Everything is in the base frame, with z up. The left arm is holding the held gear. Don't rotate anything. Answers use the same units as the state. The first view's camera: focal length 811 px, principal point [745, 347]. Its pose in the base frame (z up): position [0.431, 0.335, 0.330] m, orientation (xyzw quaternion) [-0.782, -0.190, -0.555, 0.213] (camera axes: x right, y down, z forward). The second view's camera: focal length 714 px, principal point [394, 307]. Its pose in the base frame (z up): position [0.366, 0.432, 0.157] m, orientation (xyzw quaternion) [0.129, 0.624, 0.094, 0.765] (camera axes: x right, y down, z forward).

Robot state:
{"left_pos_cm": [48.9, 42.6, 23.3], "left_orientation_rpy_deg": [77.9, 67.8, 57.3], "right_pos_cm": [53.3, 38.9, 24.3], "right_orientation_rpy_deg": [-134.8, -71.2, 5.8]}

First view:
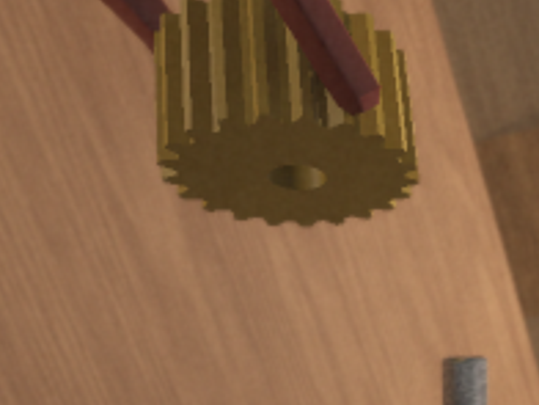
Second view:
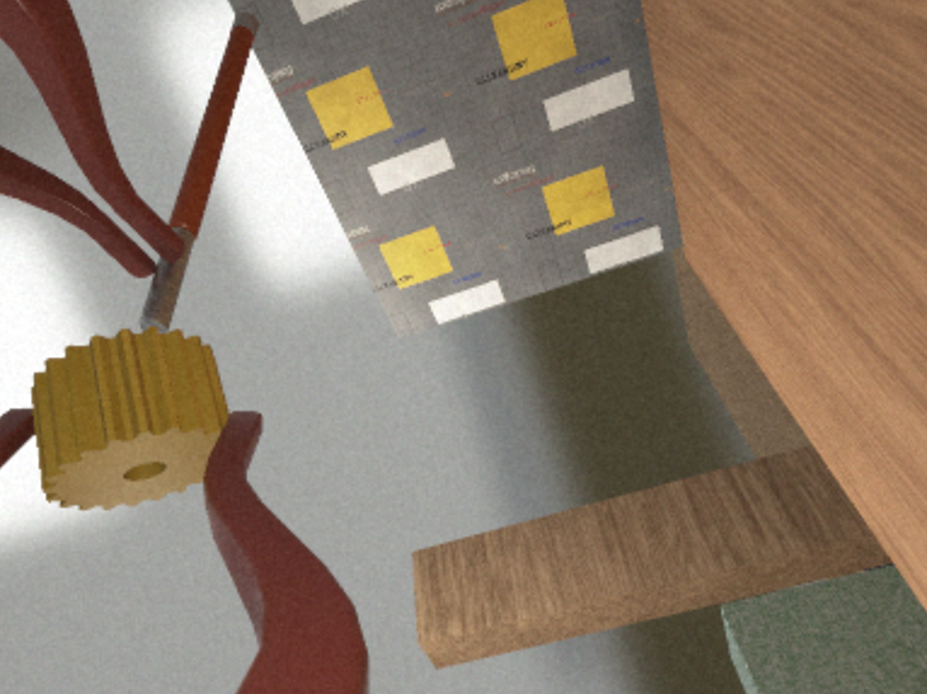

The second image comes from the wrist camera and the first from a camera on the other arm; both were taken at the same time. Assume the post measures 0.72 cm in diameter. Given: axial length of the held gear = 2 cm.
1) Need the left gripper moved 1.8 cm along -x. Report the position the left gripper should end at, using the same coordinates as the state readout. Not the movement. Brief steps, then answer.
Now at [48.9, 42.6, 23.3]
Move by [-1.8, 0.0, 0.0]
x: 48.9 - 1.8 = 47.1
y: 42.6 + 0.0 = 42.6
z: 23.3 + 0.0 = 23.3
=> [47.1, 42.6, 23.3]
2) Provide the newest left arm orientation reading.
[77.9, 67.8, 57.3]
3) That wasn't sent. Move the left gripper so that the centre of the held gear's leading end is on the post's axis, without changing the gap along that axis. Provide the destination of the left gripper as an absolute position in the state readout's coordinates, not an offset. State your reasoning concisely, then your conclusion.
Now at [48.9, 42.6, 23.3]
Move by [1.6, 0.9, 1.5]
x: 48.9 + 1.6 = 50.5
y: 42.6 + 0.9 = 43.5
z: 23.3 + 1.5 = 24.8
=> [50.5, 43.5, 24.8]
